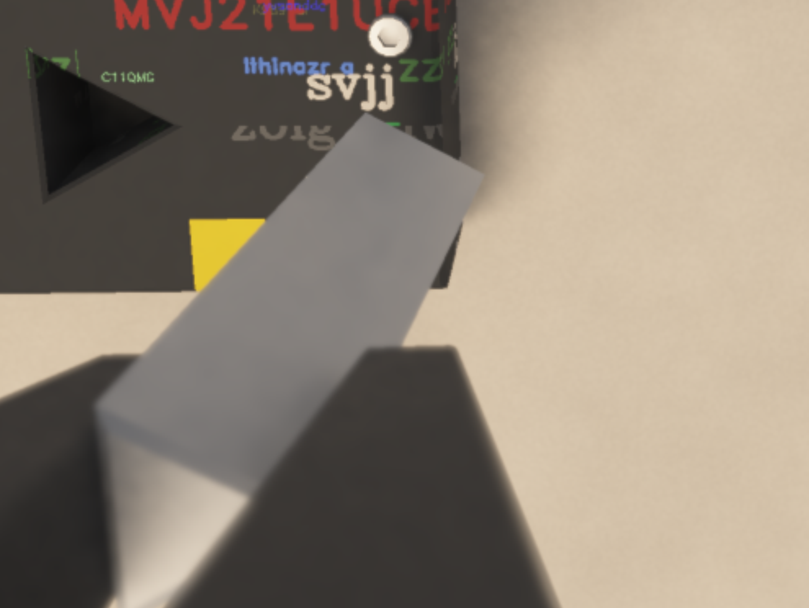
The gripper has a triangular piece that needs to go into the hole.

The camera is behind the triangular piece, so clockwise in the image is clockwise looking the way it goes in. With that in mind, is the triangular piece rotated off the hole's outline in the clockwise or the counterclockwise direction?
It's rotated off in the counterclockwise direction.
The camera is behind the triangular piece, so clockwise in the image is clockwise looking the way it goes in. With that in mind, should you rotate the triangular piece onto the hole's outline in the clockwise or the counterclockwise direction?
Rotate it in the clockwise direction.
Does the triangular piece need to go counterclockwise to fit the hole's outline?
No
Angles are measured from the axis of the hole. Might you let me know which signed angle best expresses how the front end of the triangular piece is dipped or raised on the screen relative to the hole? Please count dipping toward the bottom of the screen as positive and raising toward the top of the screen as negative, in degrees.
+4°
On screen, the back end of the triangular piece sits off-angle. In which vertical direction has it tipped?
Up
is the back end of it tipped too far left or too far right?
left
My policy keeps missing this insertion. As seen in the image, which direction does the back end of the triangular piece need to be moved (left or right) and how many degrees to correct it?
Right, 2 degrees
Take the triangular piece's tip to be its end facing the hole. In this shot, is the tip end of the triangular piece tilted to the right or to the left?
It's tilted to the right.
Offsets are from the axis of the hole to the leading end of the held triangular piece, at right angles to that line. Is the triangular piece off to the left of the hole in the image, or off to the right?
It's off to the right.
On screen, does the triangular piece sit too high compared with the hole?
No
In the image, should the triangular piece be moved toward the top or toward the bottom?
Top
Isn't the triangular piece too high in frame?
No
